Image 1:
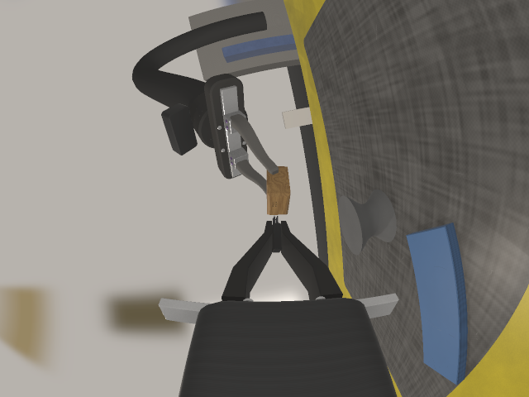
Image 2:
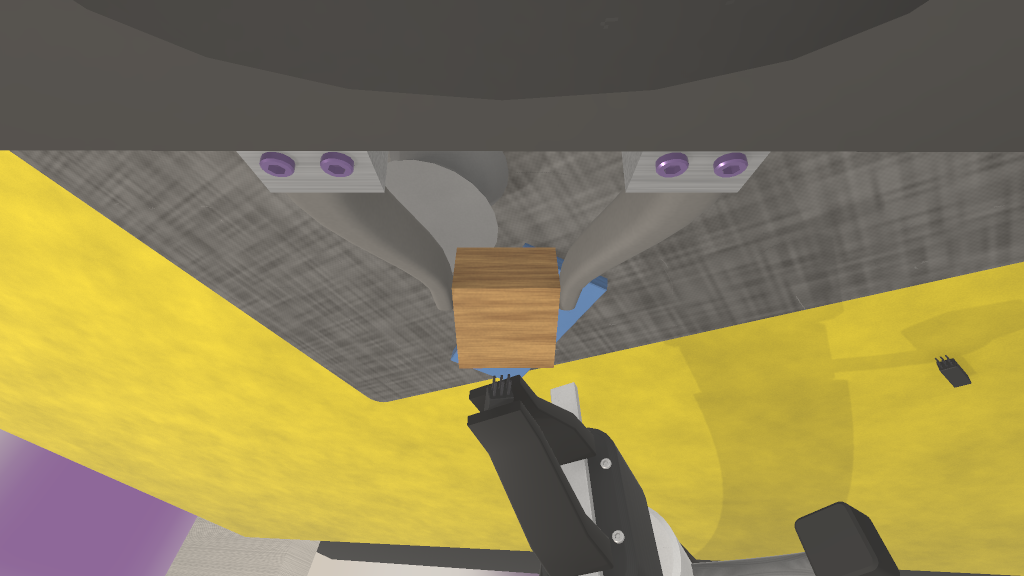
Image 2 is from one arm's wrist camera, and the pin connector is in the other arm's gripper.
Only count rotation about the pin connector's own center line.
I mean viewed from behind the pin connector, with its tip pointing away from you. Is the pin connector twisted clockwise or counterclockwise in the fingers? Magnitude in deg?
11.1° clockwise

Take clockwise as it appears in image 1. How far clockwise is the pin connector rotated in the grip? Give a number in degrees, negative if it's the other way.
11.1

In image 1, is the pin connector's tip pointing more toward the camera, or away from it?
away

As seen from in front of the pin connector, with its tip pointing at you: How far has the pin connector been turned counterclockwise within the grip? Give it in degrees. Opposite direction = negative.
11.1

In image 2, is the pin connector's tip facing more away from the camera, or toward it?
toward
